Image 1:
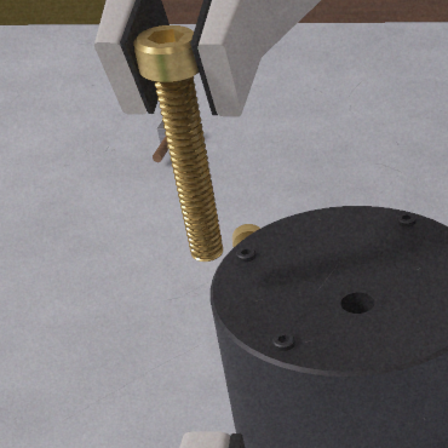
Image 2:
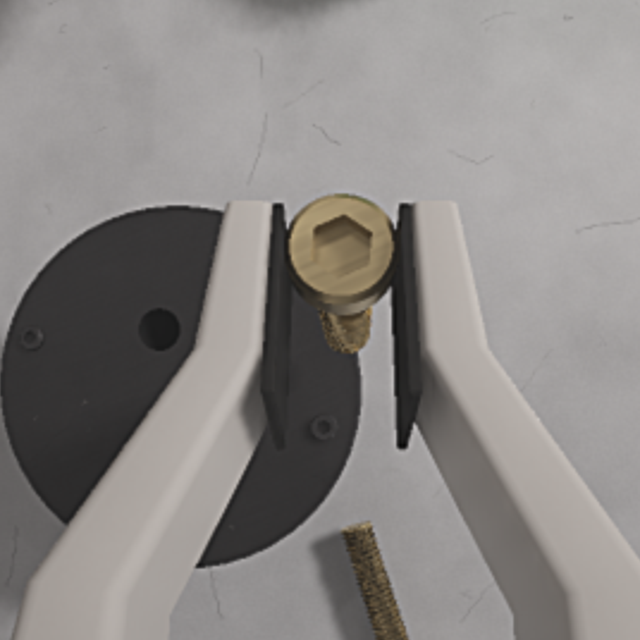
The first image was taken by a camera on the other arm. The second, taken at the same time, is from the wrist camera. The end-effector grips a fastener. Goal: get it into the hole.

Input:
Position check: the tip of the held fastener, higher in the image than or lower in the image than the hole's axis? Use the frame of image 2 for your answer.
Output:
Lower
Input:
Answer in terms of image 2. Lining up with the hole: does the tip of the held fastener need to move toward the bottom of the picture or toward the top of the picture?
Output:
Up
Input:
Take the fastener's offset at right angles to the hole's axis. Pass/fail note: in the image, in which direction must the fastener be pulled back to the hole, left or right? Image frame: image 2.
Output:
Left
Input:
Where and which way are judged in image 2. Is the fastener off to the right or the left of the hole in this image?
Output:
The right
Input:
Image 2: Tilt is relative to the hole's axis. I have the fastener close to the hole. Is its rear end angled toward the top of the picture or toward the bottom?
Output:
Top
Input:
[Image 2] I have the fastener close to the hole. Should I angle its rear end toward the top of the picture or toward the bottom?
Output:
Bottom
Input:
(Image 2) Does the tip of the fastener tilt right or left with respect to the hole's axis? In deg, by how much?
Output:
Right, 1°
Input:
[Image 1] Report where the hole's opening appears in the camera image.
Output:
(357, 302)
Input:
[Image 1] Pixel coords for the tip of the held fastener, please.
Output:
(207, 252)
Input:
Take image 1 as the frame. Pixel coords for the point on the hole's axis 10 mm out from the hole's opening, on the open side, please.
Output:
(356, 276)
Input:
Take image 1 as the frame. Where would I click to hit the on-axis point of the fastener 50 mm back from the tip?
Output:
(177, 94)
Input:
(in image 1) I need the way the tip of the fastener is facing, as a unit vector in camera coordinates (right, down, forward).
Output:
[0.01, 0.72, 0.69]
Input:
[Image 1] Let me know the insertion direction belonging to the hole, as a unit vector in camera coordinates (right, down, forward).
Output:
[0.02, 0.76, 0.65]
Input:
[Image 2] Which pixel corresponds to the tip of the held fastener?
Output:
(347, 332)
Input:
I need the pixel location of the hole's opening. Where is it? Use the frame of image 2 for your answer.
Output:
(159, 329)
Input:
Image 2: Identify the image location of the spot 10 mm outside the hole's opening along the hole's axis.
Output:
(149, 324)
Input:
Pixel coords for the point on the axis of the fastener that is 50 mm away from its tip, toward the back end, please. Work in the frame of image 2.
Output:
(343, 273)
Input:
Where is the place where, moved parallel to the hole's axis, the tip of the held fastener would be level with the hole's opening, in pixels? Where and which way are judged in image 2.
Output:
(346, 339)
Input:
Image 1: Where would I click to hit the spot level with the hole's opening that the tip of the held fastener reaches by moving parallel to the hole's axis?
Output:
(215, 294)
